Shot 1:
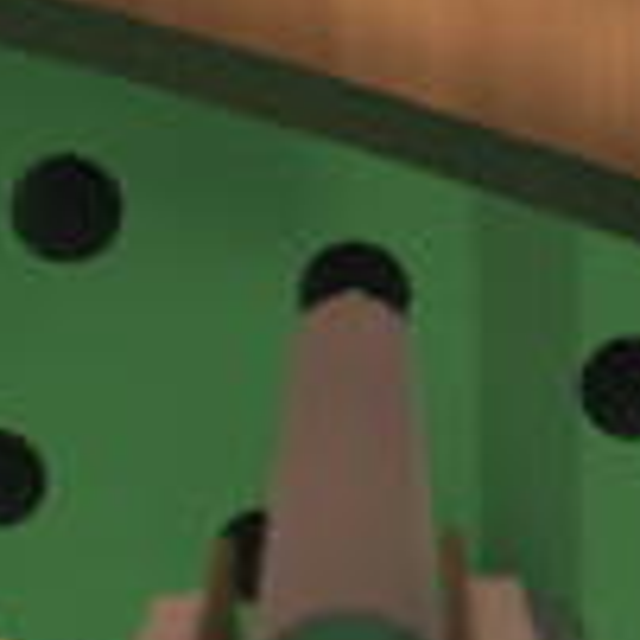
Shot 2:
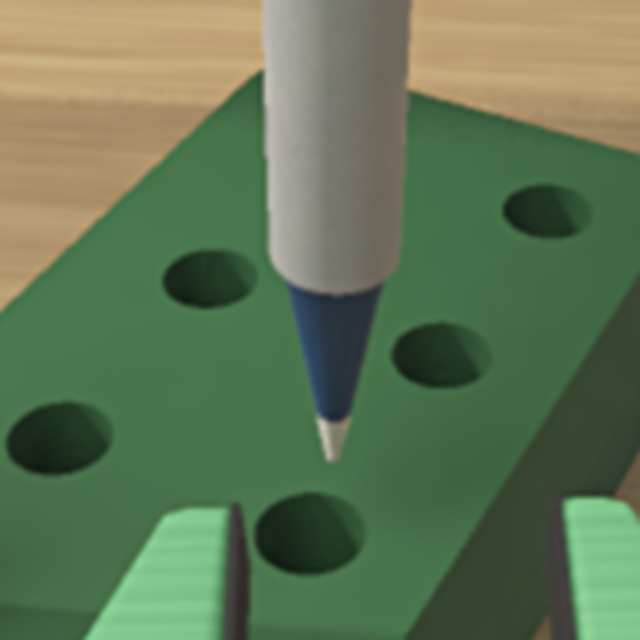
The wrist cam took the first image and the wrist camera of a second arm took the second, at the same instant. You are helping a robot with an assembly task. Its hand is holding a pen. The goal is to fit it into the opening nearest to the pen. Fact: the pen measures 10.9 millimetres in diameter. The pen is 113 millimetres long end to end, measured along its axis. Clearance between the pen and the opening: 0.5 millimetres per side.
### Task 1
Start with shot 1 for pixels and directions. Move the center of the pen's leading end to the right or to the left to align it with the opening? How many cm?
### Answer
0.0 cm

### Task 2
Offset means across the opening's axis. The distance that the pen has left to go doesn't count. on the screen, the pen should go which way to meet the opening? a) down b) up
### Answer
a

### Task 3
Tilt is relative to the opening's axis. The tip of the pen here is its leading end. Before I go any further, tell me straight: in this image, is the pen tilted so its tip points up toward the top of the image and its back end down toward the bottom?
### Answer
No

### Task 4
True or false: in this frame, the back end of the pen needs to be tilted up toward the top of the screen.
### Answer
False

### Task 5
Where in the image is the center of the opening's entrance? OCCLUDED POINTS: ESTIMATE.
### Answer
(354, 295)

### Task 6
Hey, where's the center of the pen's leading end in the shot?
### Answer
(352, 296)

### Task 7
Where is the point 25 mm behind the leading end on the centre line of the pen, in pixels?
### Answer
(352, 356)

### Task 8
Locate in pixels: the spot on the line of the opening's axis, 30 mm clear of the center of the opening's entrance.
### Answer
(353, 378)

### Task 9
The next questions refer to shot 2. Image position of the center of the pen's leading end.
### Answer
(333, 457)

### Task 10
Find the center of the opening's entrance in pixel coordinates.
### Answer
(309, 533)

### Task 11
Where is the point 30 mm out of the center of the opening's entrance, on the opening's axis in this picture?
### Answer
(293, 303)

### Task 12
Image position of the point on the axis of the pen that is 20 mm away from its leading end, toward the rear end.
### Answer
(334, 294)

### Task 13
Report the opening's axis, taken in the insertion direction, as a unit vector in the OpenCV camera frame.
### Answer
[-0.01, 0.64, 0.77]

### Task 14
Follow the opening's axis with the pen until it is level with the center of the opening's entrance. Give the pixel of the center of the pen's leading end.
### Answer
(337, 535)

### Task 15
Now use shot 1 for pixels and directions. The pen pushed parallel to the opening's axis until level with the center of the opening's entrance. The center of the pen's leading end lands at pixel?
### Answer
(353, 268)

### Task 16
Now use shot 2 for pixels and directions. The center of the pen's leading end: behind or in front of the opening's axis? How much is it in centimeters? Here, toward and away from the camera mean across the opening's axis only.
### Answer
0.1 cm in front
